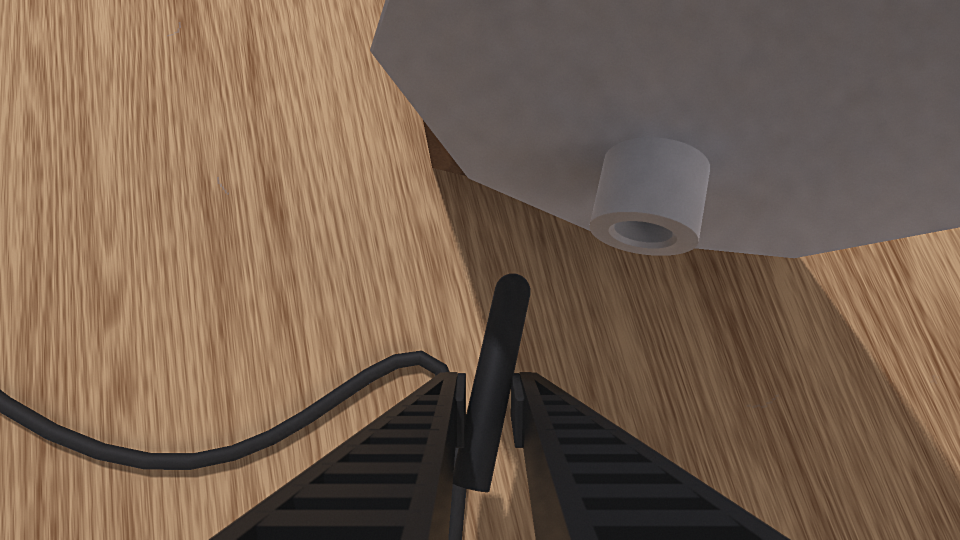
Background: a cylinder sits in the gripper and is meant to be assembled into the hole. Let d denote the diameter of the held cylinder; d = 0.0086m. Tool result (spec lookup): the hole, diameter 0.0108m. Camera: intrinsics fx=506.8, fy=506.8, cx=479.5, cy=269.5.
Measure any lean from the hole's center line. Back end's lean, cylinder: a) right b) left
a
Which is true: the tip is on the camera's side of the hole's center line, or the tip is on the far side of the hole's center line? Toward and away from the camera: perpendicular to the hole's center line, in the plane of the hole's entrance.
Far side
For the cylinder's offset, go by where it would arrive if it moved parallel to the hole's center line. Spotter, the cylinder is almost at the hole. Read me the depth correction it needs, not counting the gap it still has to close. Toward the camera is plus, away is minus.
+24.4 mm
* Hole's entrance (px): x=642, y=235
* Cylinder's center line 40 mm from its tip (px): x=479, y=444
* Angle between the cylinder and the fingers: 66 deg
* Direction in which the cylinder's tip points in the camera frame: [0.22, -0.94, 0.26]
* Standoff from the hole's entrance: 6.3 mm
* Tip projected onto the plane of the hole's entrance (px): x=522, y=250
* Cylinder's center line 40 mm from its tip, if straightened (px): x=473, y=443
